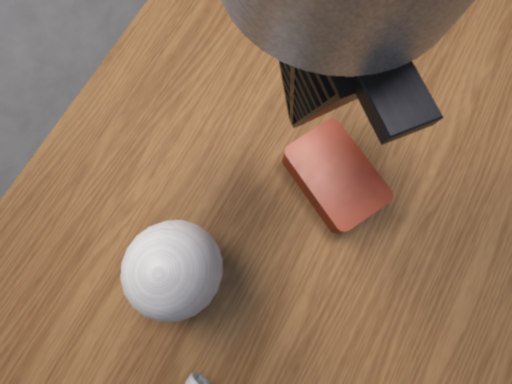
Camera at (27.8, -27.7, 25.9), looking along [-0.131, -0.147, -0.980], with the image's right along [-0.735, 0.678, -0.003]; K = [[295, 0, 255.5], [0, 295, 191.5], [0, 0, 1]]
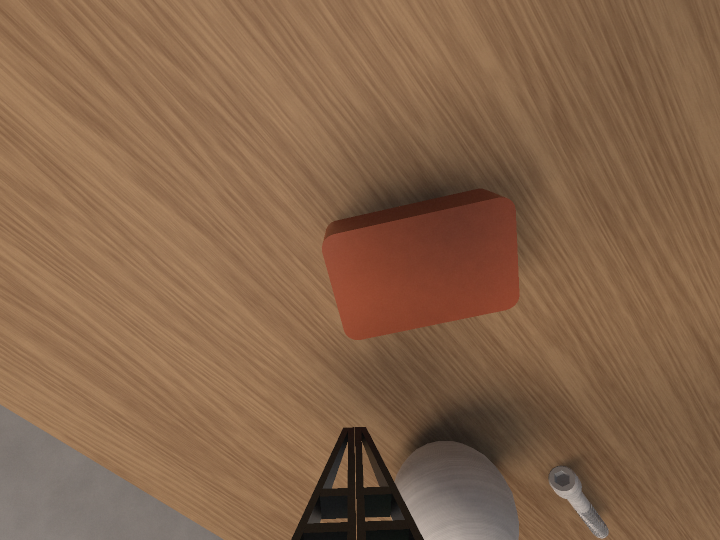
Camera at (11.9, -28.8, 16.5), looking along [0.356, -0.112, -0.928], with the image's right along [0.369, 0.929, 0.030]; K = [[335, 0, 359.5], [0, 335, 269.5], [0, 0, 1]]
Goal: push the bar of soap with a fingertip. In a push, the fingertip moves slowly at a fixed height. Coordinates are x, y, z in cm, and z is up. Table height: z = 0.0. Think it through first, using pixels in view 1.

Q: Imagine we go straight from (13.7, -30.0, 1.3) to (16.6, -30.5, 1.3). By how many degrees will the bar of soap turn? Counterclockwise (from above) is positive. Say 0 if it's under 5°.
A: Center of mass: (334, 176)
Path: (355, 122) to (328, 140)
Looking along the push, its line passes 3.0 cm right of the center of mass.
Pushing on the right turns it counterclockwise.
Answer: 14
